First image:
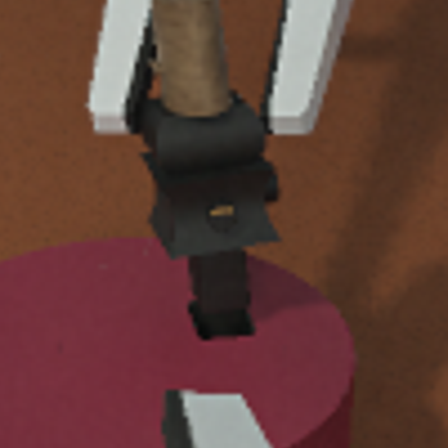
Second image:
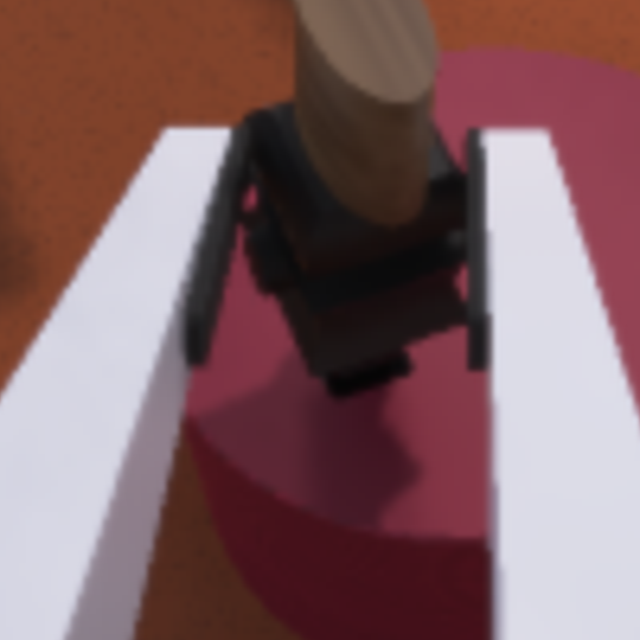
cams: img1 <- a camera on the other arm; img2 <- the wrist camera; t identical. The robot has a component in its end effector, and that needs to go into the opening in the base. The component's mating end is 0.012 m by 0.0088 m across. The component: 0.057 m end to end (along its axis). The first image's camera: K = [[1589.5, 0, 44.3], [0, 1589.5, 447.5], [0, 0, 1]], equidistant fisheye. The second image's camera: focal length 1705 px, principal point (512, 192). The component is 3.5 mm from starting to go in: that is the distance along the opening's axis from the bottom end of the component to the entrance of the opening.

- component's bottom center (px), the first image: (221, 300)
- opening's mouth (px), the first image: (221, 317)
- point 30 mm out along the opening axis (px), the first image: (220, 169)
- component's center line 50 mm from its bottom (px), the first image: (188, 30)
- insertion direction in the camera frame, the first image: [0.06, 0.81, 0.58]
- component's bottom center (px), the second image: (353, 329)
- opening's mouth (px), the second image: (356, 345)
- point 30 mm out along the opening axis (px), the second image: (324, 174)
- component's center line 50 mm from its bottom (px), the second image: (362, 59)
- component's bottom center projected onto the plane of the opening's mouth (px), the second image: (356, 347)
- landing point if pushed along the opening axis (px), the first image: (221, 316)
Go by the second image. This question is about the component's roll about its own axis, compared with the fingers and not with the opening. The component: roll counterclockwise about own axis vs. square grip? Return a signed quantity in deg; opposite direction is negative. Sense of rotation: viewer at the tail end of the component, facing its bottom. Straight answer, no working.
24
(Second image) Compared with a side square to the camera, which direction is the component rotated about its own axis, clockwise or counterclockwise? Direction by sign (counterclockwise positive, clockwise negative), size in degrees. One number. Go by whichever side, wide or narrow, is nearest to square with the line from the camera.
24
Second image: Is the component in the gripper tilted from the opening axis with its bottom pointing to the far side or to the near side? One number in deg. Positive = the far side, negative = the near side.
9
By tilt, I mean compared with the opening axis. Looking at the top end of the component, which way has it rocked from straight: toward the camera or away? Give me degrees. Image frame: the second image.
Toward the camera, 9°
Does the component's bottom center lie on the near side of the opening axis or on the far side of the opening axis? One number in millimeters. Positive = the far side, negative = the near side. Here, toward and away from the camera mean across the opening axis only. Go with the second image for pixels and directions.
-0.3
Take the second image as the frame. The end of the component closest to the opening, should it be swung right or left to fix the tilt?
It should be swung right.
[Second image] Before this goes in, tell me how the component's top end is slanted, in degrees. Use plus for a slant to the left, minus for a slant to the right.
-6°
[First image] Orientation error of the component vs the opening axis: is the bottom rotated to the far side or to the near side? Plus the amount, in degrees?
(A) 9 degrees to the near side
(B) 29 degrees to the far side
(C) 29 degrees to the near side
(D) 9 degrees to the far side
A
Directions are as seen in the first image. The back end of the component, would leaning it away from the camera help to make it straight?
No
